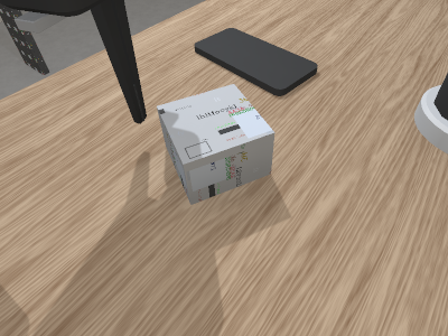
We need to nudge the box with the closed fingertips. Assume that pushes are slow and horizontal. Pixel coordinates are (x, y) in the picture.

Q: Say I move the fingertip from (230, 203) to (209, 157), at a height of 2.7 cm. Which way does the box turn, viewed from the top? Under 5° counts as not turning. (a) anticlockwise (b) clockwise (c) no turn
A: b
